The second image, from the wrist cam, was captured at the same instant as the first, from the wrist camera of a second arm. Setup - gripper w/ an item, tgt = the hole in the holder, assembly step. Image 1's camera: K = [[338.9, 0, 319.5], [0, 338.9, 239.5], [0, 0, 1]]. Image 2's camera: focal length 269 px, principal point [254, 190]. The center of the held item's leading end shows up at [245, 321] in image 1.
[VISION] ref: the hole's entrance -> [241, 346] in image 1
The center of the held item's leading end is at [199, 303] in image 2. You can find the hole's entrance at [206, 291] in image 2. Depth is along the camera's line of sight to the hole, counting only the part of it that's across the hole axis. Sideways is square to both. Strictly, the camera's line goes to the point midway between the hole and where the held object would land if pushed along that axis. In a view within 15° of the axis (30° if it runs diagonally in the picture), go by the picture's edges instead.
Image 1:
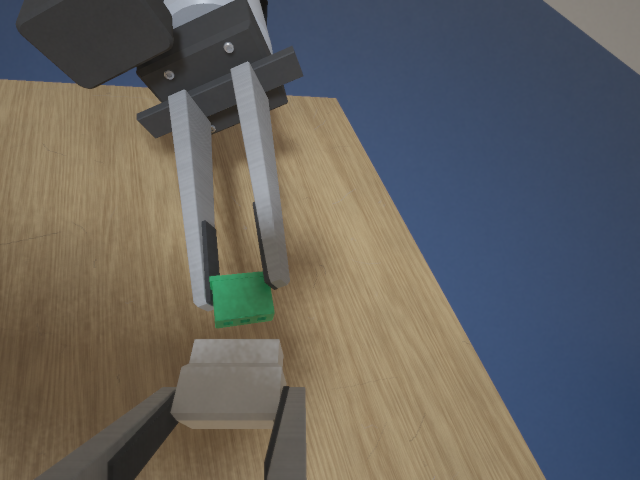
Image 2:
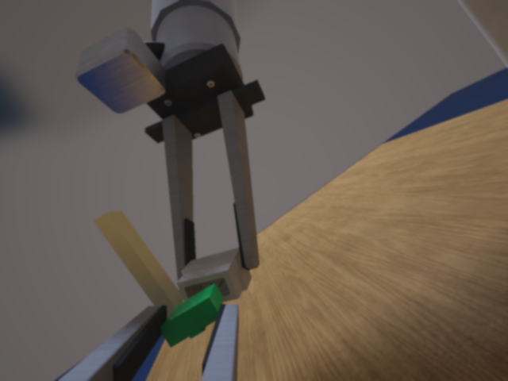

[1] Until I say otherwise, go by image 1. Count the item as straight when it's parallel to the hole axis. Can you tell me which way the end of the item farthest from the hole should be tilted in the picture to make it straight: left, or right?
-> Right

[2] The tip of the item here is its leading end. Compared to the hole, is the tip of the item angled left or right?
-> Right.

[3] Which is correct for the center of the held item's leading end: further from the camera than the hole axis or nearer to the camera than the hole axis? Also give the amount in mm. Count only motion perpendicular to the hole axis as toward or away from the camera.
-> 0 mm

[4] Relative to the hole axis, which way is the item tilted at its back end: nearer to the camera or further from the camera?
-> nearer

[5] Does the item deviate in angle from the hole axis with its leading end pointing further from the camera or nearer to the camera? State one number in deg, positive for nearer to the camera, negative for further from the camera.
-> -4

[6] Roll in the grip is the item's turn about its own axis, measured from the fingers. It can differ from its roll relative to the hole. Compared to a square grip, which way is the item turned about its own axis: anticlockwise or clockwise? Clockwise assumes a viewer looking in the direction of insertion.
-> anticlockwise

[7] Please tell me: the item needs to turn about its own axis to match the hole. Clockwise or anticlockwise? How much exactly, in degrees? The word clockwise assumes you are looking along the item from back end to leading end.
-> clockwise, 12°
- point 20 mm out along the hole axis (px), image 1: [248, 295]
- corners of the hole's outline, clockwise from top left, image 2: [183, 287], [224, 277], [231, 294], [190, 304]
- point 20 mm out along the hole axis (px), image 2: [189, 318]
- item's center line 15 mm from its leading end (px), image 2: [191, 319]
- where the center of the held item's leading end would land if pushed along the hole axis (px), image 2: [207, 291]
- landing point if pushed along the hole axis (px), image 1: [241, 346]

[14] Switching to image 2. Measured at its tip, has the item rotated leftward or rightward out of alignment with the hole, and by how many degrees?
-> Leftward, 3°

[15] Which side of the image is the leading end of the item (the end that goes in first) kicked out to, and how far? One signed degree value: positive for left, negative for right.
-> 3°
